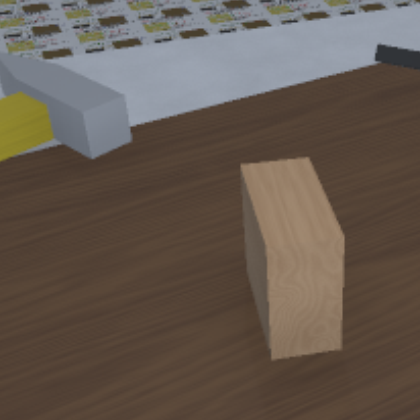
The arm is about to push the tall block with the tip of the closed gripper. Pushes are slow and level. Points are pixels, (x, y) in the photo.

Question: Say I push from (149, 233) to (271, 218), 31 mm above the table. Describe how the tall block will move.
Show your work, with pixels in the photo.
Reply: In the photo, it goes mostly right.
The center of mass is at (290, 256).
The push's line passes above the center of mass.
Pushing right, above the center of mass, turns it clockwise.
Answer: It slides, and turns clockwise by about 35° (seen from above).
